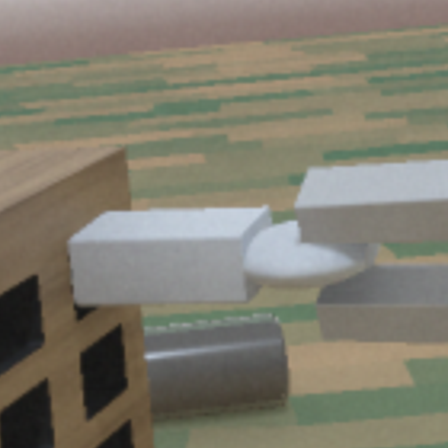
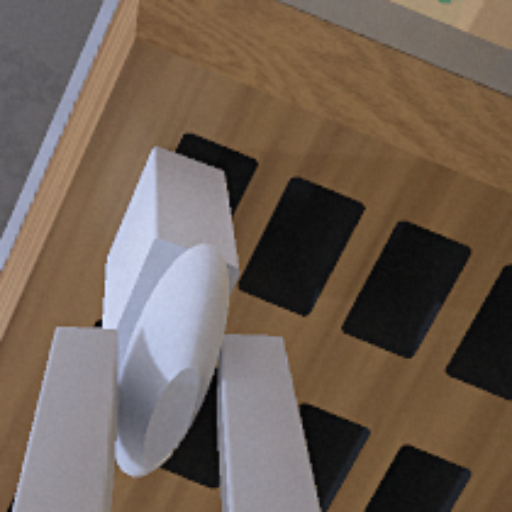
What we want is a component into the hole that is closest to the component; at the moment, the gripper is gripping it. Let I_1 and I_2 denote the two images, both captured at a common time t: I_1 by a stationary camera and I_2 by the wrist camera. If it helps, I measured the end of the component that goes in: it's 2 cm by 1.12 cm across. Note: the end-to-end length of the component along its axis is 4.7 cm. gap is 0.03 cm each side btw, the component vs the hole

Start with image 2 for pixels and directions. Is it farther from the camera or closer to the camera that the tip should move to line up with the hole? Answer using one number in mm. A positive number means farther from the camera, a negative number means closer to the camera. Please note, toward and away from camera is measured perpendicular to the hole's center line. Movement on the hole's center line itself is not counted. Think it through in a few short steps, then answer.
Image 2: tip at [165, 214], hole at [194, 204]
Image 1: tip at [89, 257], hole at [94, 273]
Let g be the gap along the axis, d the offset away from image 2's camera, and s the offset to the right in image 2
s ≈ -4.3 mm
In image 2 it looks 1.5 mm out along the axis: 0.47 g + 0.88 d + 0.02 s = 1.5
In image 1 it looks -0.8 mm out along the axis: 0.93 g - 0.29 d + 0.22 s = -0.8
Solving: g = 0.6 mm, d = 1.5 mm
Final answer: -1.5
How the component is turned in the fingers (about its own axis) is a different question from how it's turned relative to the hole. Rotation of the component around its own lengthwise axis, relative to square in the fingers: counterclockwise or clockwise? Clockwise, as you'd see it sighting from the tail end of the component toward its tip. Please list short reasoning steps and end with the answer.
Across its tip, its midline runs from [131, 202] to [199, 227]
Square in the fingers, that would run from [128, 213] to [201, 215]
So it's rolled about 21° clockwise
Final answer: clockwise
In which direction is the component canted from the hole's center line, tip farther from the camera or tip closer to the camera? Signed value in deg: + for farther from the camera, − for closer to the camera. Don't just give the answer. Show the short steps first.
If it were straight, the component would be seen about 29° from end-on
It's seen about 26° from end-on
Its tail end leans 29 - 26 = 3° closer to the camera, so its tip points farther from the camera
Final answer: 3
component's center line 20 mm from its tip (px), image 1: [206, 255]
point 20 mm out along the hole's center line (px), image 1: [208, 272]
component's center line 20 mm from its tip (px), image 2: [167, 285]
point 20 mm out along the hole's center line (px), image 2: [197, 279]
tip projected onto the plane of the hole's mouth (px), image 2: [165, 212]
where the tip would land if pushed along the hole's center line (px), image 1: [86, 257]
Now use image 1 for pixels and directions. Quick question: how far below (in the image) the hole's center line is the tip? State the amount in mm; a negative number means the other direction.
-2.6
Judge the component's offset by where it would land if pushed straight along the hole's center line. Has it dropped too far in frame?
No
